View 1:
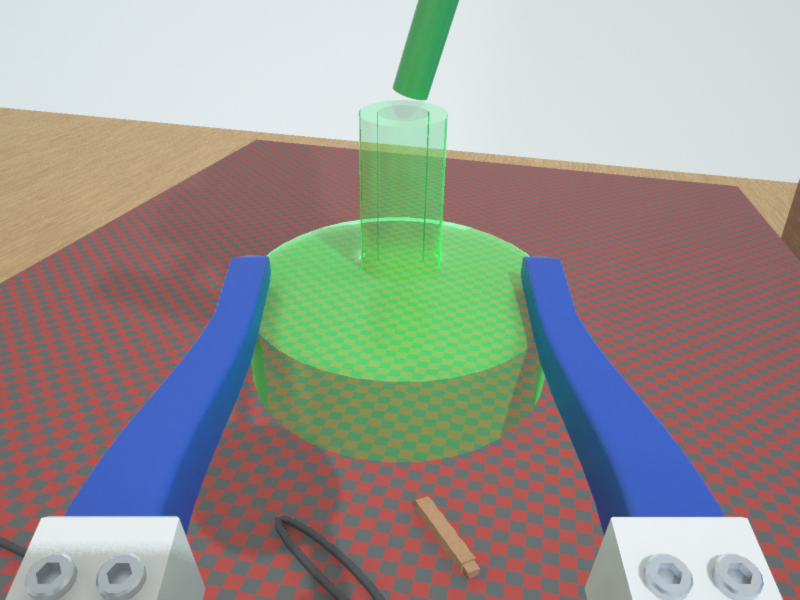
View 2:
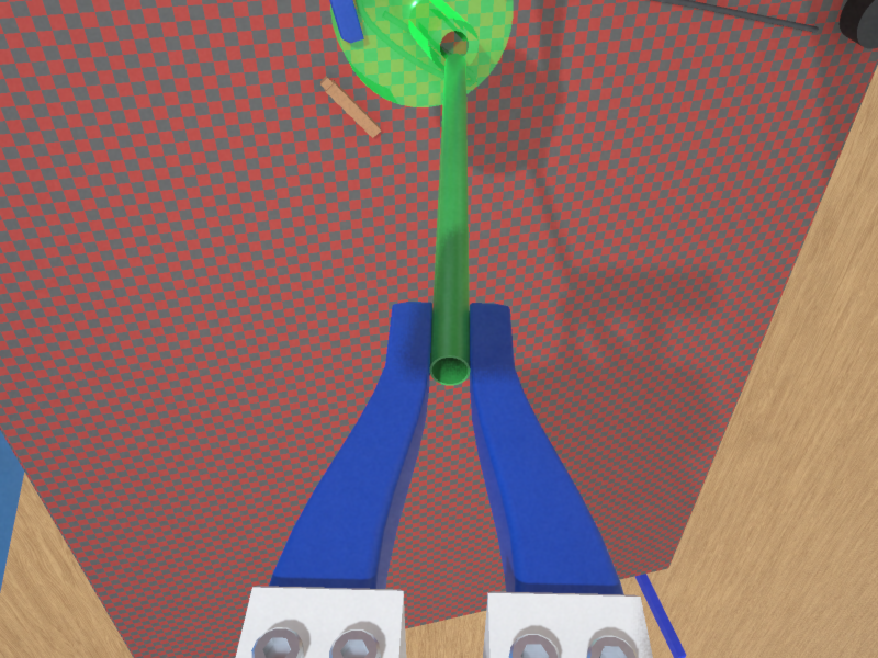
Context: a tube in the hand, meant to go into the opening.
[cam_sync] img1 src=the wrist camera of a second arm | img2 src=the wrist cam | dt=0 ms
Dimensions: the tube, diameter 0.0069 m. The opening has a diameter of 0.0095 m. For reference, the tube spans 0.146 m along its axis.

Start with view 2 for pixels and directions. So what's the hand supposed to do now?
Swing the tube's tail end 16° to the right and 3° toward the top of the picture, pivoting on its leading end. Shift the tube 5 mm toward the top of the picture. Then guide it straight in.
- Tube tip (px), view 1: (410, 92)
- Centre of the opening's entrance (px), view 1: (403, 112)
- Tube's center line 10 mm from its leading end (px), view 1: (426, 38)
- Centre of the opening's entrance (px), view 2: (454, 46)
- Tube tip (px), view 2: (455, 64)
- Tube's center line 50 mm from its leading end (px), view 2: (454, 130)
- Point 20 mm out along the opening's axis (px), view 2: (471, 64)
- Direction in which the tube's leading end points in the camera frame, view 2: [0.02, -0.63, 0.78]
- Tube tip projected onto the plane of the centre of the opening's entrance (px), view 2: (453, 62)
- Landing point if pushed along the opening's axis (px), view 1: (409, 105)
